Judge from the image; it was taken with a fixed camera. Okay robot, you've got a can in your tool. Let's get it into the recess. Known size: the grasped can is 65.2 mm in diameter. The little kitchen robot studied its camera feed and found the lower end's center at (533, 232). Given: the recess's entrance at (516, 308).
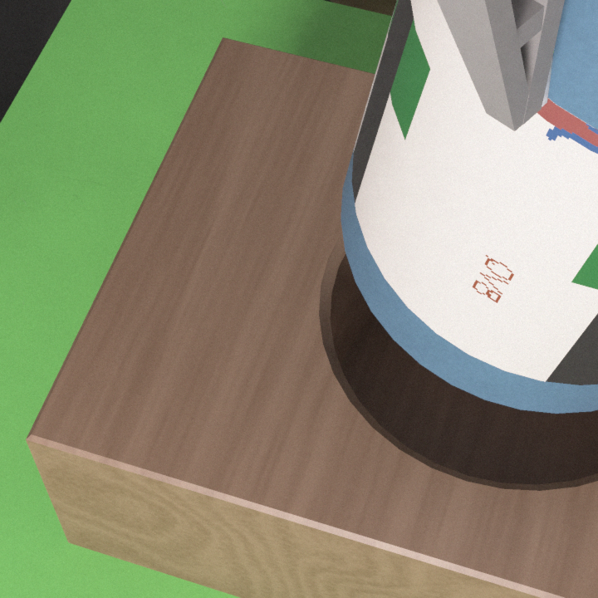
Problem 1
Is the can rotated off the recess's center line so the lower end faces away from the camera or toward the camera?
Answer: away
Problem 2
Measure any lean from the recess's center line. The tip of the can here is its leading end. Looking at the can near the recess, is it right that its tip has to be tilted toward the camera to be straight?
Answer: Yes
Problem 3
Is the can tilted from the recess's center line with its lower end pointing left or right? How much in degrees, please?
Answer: left, 9.3°
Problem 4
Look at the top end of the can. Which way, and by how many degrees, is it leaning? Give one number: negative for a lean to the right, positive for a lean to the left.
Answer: -9.3°
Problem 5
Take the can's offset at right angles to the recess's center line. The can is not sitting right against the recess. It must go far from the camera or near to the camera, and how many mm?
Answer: Near to the camera, by 2.2 mm.
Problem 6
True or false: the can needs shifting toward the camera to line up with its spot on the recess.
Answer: True
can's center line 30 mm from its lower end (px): (589, 137)
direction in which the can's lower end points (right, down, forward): [-0.12, 0.42, 0.90]
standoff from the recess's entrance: 20.6 mm
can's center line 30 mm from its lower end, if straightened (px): (559, 114)
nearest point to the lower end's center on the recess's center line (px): (531, 242)
